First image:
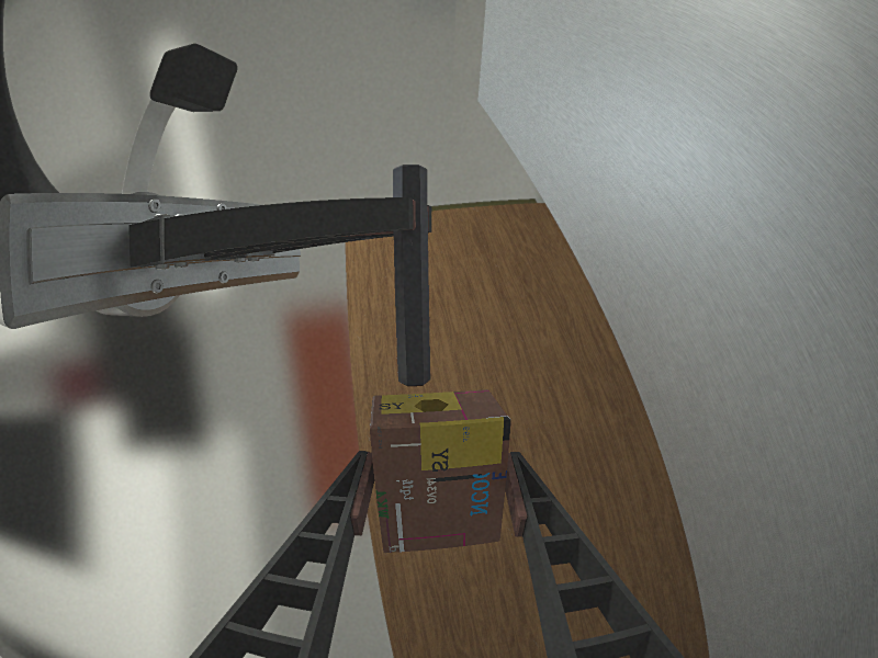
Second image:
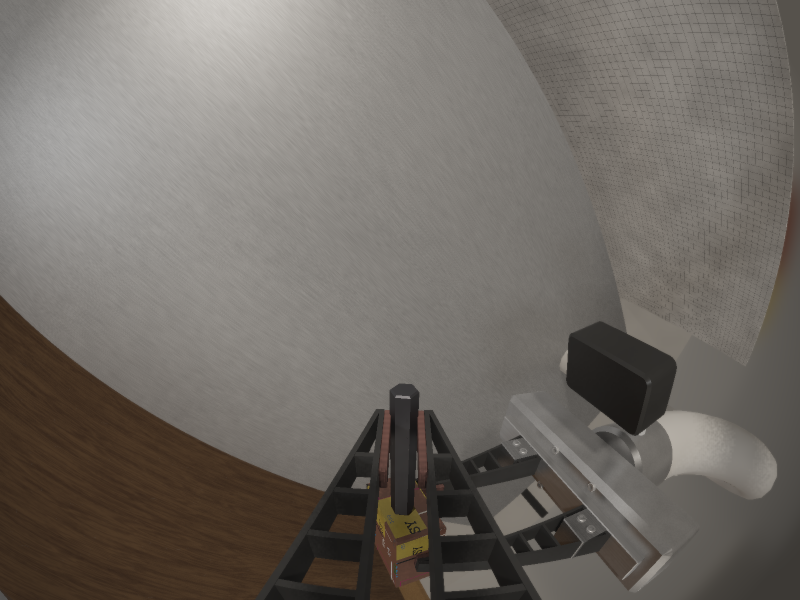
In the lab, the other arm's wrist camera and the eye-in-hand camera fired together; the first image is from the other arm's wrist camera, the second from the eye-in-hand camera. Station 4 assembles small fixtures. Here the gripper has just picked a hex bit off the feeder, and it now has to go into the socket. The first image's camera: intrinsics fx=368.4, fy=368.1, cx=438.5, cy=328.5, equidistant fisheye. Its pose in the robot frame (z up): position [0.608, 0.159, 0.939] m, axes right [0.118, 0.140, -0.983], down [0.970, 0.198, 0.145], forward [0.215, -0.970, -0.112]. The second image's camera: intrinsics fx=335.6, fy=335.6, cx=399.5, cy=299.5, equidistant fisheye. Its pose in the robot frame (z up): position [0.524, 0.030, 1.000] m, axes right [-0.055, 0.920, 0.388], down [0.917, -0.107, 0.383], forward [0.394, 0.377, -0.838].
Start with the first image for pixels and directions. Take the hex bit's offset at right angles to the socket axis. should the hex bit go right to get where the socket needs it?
yes

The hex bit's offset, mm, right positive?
-4 mm

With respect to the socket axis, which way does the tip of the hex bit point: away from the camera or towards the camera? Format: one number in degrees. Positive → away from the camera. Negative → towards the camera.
0

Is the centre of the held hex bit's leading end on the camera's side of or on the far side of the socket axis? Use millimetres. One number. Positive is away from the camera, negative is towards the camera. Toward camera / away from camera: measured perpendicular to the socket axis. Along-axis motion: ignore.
2

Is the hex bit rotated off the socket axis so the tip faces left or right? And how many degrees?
0°
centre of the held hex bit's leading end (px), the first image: (414, 382)
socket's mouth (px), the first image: (431, 405)
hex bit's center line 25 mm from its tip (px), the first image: (411, 290)
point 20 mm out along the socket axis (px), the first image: (430, 333)
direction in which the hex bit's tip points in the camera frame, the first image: [0.01, 0.98, 0.20]
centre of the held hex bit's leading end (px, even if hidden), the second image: (402, 508)
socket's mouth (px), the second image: (403, 507)
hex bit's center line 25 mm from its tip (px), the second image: (403, 465)
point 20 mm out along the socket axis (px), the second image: (404, 476)
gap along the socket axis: 6 mm
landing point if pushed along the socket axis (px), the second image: (401, 516)
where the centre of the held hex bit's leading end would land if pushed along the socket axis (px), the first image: (415, 402)

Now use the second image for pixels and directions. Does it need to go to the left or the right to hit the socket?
right

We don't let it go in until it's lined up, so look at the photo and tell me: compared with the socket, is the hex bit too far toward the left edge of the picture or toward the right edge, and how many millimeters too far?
Toward the left edge, 1 mm

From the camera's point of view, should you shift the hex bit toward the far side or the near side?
The far side

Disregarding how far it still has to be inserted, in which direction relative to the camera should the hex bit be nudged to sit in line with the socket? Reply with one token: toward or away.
away

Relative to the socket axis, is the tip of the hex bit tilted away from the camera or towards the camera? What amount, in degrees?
0°
